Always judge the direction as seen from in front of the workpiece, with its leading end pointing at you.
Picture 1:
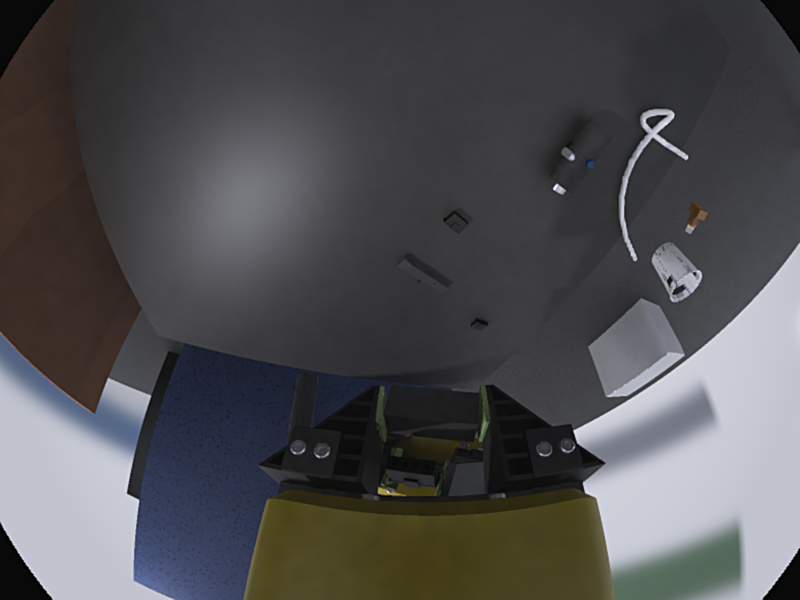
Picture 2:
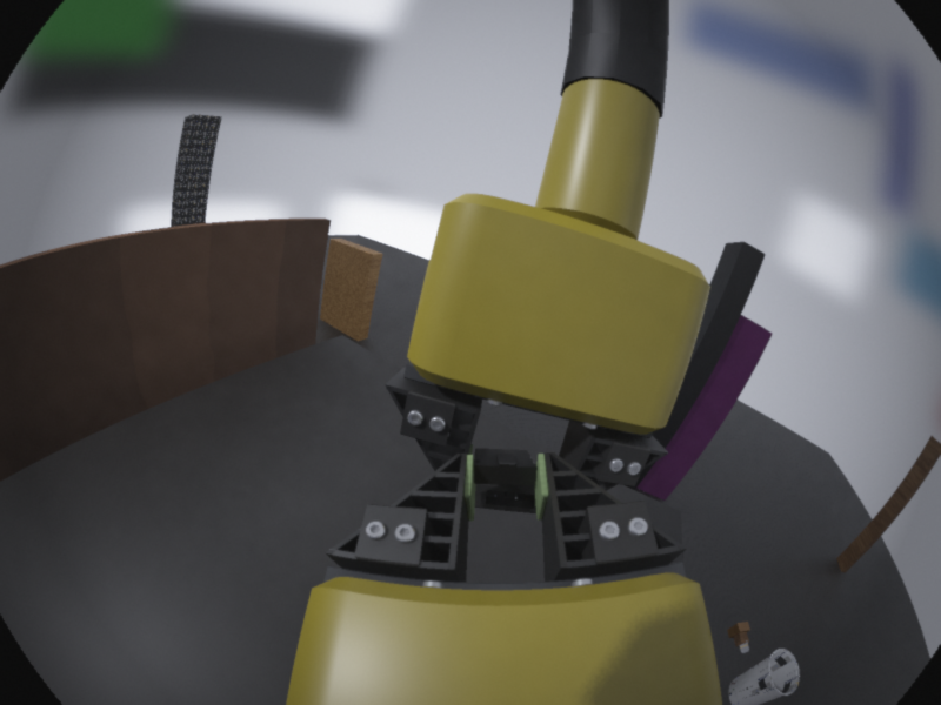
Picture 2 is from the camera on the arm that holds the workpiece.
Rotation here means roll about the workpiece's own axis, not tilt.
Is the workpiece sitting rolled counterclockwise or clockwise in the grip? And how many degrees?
counterclockwise, 6°
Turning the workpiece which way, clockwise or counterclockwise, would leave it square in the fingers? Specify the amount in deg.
clockwise, 6°
